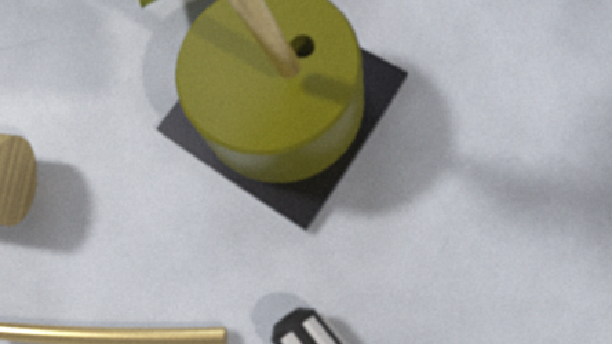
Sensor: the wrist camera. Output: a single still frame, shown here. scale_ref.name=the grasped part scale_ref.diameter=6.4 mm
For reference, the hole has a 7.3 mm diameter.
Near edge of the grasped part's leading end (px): x=291, y=78
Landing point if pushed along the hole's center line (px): x=292, y=78

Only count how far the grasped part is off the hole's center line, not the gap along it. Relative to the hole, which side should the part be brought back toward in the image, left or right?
Right

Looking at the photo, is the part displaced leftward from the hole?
Yes
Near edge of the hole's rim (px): x=305, y=58

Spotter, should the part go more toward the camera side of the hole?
No
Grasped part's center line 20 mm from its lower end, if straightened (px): x=278, y=32
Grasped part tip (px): x=289, y=67

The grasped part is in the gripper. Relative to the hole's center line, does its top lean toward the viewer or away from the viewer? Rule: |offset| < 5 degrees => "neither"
neither

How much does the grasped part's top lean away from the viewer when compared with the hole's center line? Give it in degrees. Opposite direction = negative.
4
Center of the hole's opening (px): x=302, y=46
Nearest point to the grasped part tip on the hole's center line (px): x=299, y=34
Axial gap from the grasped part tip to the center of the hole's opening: 7 mm

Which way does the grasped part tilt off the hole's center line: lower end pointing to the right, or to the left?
Right

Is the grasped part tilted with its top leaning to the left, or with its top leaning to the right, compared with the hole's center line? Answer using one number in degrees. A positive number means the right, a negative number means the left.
-8
